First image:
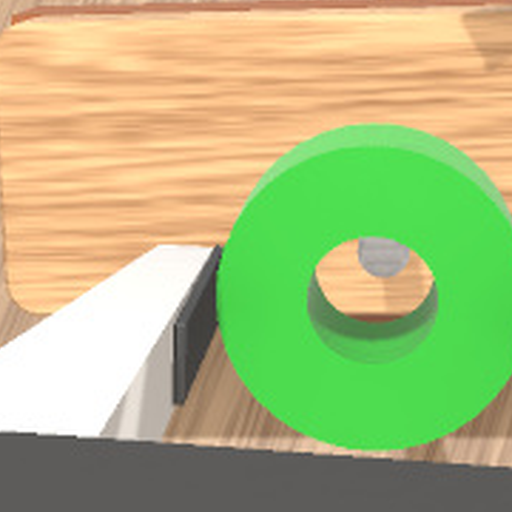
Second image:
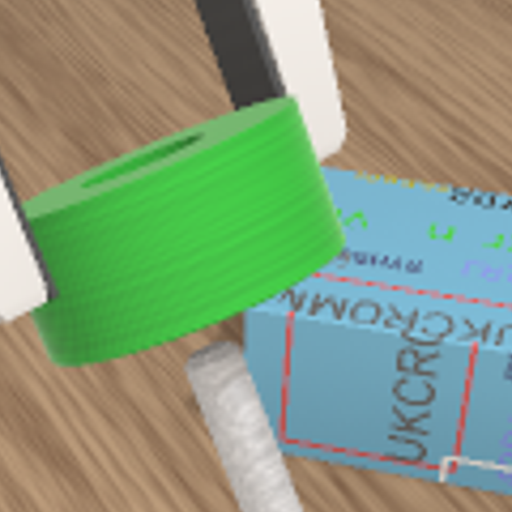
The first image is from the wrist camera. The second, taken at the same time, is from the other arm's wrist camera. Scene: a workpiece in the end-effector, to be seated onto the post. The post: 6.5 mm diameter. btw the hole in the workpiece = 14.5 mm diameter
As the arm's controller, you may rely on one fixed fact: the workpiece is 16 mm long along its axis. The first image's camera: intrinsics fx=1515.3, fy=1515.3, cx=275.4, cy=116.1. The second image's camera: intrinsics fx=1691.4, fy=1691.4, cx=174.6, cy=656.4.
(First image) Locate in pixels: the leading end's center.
(375, 264)

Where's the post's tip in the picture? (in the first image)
(383, 254)

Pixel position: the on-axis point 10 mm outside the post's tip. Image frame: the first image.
(381, 275)

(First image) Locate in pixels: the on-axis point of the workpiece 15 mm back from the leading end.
(372, 298)

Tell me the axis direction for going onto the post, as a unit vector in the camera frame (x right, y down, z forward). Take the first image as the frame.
[0.09, -0.15, 0.98]

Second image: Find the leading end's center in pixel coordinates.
(196, 300)

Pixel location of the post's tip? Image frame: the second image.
(208, 349)

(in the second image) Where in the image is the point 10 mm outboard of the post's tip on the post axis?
(175, 263)

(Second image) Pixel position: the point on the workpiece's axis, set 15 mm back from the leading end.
(145, 169)

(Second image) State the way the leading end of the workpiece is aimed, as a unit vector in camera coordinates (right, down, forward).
[0.37, 0.86, 0.35]

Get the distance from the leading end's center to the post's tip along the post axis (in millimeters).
5 mm

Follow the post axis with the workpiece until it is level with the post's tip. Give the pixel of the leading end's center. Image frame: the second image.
(214, 345)

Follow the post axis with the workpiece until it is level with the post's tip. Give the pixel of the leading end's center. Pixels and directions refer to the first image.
(376, 254)
